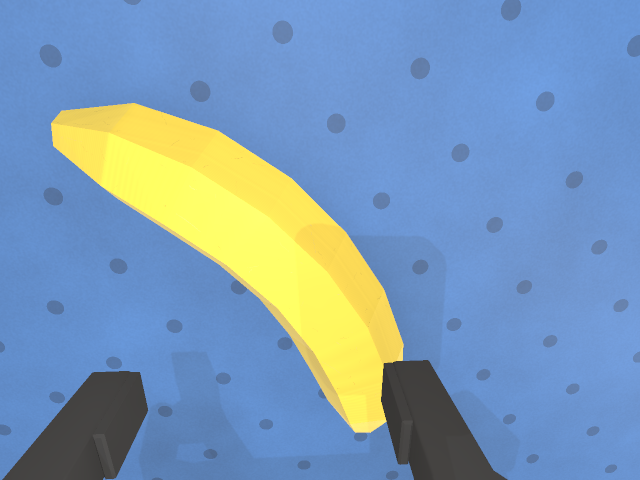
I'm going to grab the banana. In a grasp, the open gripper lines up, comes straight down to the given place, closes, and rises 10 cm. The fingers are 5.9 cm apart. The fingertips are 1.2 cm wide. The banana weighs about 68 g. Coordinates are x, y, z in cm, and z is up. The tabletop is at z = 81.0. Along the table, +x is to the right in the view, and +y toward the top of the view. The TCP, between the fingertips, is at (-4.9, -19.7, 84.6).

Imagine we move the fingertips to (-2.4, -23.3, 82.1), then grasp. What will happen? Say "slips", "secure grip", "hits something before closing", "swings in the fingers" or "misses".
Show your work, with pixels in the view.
Open fingertips: (263, 418) and (431, 410)
Their height above the table: 1.1 cm
Way in: clear.
The fingers overlap it by 1.0 cm from their tips.
They meet a corner or a slope.
That's too steep for friction to hold.
Answer: slips
